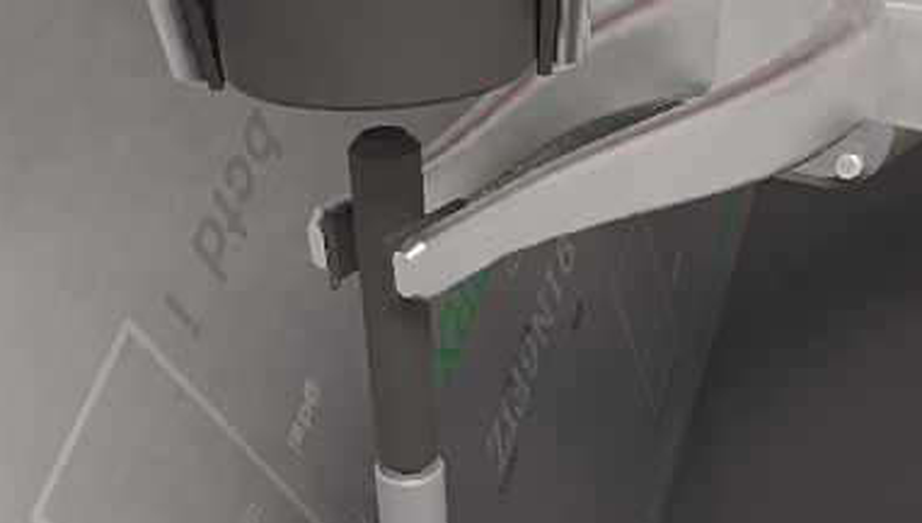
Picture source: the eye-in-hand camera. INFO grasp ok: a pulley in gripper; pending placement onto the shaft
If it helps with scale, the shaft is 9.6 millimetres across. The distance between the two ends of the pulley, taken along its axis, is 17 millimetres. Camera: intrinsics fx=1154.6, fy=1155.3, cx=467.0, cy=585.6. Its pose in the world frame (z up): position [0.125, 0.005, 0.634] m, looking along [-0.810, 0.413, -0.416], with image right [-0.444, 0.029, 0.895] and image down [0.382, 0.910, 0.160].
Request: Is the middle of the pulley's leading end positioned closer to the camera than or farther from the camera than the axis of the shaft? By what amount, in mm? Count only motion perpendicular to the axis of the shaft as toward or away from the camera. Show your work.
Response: Leading end at (380, 65), shaft at (383, 133)
Gap along the axis ≈ 8.5 mm
Pushed straight on, it lands at (386, 136)
Its miss has a component of 3.9 px closer to the camera
Scale that way ≈ 2.47 px/mm
Offset = 3.9 / 2.47 = 1.6 mm
Answer: 1.6 mm closer

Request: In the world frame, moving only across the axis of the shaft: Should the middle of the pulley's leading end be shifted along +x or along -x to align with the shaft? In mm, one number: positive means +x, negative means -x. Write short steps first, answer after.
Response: Move right ≈ -0.4 mm, along [-0.51, -0.02, 0.86]
Move farther from the camera ≈ 1.6 mm, along [-0.83, -0.24, -0.50]
x: -0.4 × -0.51 + 1.6 × -0.83 = -1.1 mm
Answer: -1.1

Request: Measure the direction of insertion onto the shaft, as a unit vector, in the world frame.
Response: [-0.22, 0.97, -0.10]

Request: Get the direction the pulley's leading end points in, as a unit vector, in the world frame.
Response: [-0.22, 0.97, -0.10]

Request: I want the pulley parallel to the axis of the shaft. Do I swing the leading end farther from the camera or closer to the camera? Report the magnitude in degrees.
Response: 0 deg

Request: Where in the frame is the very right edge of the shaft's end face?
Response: (406, 131)

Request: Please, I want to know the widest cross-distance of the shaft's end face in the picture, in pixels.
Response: 47

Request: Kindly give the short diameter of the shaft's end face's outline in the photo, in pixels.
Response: 15

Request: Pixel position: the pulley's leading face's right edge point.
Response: (534, 56)

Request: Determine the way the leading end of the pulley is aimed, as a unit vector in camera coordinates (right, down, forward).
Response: [0.03, 0.78, 0.62]

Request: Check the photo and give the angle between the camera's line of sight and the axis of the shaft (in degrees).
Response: 73
